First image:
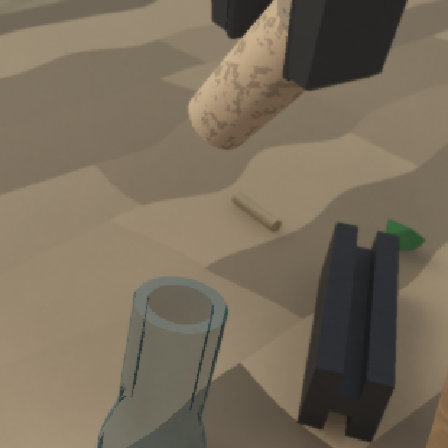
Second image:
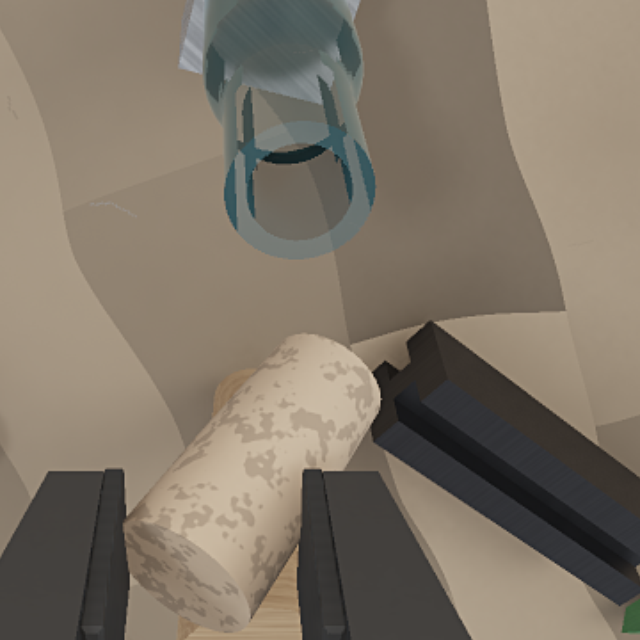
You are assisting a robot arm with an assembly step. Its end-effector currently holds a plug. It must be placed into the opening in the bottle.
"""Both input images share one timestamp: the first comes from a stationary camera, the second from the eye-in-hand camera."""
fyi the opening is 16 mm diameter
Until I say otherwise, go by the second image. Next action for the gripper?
Swing the plug's tail end 34° right and 5° towards the camera, pivoting on its tip. Then guide it straight in.
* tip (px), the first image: (217, 120)
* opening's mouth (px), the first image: (180, 304)
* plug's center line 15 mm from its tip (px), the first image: (261, 76)
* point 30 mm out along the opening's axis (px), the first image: (202, 192)
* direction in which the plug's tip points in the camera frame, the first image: [-0.42, 0.35, 0.84]
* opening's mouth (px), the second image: (299, 193)
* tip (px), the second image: (326, 381)
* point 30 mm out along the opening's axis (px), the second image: (314, 302)
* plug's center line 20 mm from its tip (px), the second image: (236, 502)
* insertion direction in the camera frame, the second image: [0.00, -0.64, 0.77]
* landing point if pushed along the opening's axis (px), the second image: (299, 193)
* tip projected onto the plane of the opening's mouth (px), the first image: (180, 303)
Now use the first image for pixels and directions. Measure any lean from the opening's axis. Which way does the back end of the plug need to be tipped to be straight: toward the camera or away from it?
The back end needs to be tipped away from the camera.
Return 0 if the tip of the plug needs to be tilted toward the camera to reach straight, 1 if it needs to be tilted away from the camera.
0
